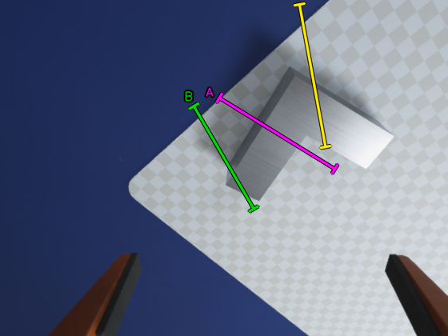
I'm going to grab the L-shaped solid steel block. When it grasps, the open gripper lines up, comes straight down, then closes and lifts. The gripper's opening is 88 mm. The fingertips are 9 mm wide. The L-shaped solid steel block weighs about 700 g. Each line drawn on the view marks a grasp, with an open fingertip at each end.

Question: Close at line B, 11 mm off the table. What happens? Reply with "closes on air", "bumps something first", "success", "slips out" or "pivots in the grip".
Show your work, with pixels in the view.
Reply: Open fingertips: (193, 106) and (253, 208)
Way in: clear.
The fingers overlap it by 16 mm from their tips.
They meet a corner or a slope.
That's too steep for friction to hold.
Answer: slips out
